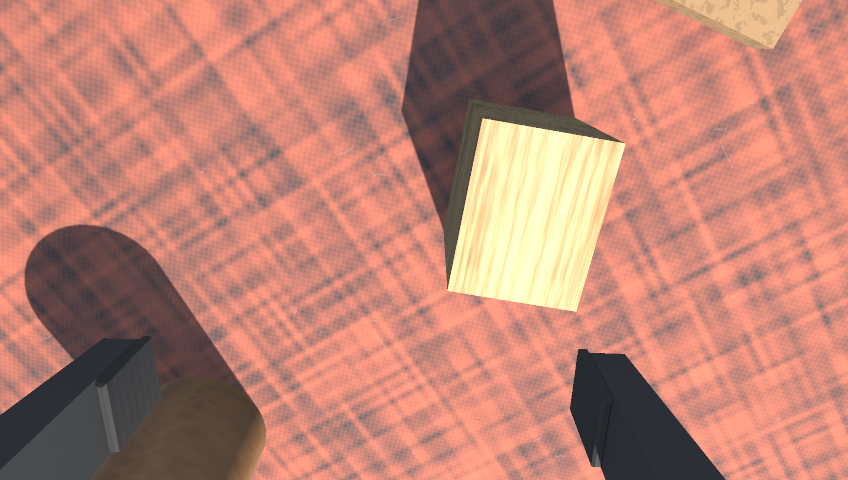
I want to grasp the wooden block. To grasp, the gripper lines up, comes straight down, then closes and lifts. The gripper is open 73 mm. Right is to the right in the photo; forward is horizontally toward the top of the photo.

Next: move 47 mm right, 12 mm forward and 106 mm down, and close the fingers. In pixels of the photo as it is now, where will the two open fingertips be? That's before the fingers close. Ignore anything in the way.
(428, 171) and (638, 177)

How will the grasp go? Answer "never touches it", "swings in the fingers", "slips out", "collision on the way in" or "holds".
holds

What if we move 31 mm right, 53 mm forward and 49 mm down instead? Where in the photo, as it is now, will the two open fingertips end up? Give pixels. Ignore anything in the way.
(358, 47) and (681, 56)

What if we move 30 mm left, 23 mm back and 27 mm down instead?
(101, 386) and (409, 395)
